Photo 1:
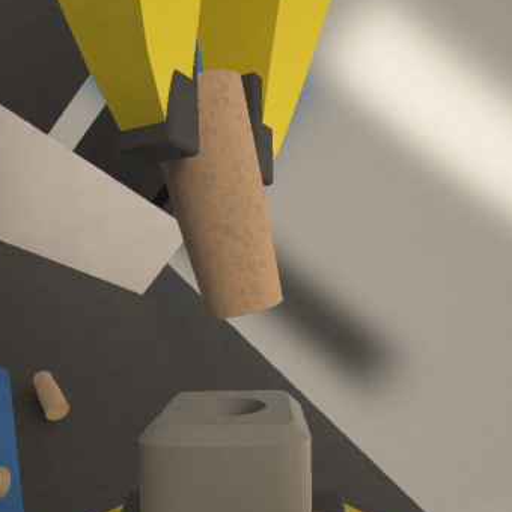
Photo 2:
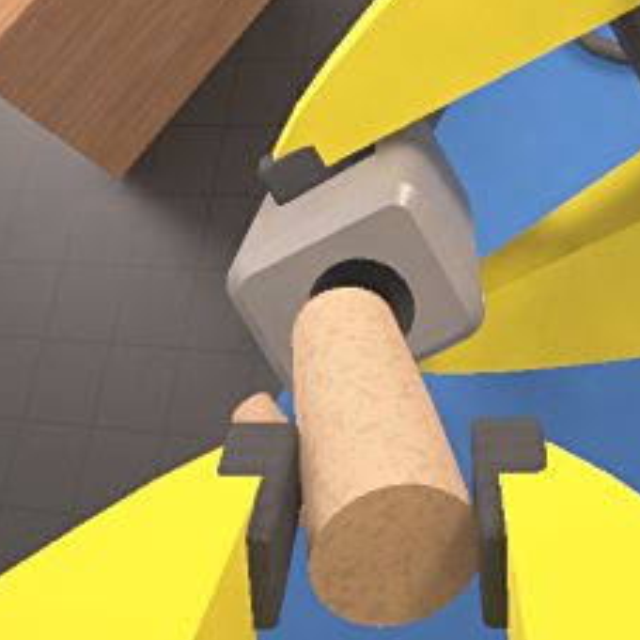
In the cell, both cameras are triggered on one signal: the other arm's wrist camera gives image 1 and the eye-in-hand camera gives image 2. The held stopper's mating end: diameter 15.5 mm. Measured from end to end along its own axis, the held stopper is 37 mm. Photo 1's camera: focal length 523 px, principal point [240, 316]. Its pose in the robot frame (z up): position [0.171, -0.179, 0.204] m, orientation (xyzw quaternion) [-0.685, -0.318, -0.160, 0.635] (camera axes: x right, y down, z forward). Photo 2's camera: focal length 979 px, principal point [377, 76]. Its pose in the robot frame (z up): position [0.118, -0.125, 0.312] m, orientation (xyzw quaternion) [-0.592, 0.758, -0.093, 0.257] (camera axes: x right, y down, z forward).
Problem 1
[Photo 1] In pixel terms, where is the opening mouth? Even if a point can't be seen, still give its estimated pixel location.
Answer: [222, 406]

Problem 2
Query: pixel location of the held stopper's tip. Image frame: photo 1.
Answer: [245, 308]

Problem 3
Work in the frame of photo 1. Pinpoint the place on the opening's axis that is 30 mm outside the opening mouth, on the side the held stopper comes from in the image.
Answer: [218, 237]

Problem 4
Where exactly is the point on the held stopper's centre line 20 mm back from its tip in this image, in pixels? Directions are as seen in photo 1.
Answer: [217, 194]

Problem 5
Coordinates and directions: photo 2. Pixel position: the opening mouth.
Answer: [361, 309]

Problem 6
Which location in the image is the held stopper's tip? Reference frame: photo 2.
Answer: [344, 333]

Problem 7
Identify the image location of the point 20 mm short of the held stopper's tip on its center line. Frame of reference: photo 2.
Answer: [368, 436]

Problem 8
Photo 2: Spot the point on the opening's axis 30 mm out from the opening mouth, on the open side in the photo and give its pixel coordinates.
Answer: [344, 420]

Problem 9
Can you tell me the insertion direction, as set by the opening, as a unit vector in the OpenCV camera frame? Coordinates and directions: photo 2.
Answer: [0.05, -0.20, 0.98]

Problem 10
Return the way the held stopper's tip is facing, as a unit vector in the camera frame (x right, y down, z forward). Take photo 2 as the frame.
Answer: [-0.16, -0.31, 0.94]

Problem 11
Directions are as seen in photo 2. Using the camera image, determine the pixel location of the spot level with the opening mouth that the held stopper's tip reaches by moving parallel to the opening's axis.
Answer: [354, 279]

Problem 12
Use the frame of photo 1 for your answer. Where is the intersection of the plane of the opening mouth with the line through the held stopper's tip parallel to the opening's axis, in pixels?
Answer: [247, 407]

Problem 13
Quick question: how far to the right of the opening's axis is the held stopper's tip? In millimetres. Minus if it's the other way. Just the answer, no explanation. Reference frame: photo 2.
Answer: -1.7

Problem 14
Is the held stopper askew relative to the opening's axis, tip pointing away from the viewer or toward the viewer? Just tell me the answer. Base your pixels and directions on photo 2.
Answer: Toward

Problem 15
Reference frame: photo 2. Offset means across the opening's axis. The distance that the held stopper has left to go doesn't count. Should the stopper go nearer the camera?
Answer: No

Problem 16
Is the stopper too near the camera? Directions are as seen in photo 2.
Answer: Yes

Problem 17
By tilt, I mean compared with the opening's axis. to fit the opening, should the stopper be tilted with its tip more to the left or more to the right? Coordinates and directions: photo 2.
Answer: right

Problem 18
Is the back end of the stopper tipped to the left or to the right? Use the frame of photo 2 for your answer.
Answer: right

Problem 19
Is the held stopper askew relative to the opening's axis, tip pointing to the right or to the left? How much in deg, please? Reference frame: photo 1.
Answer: Right, 12.5 deg
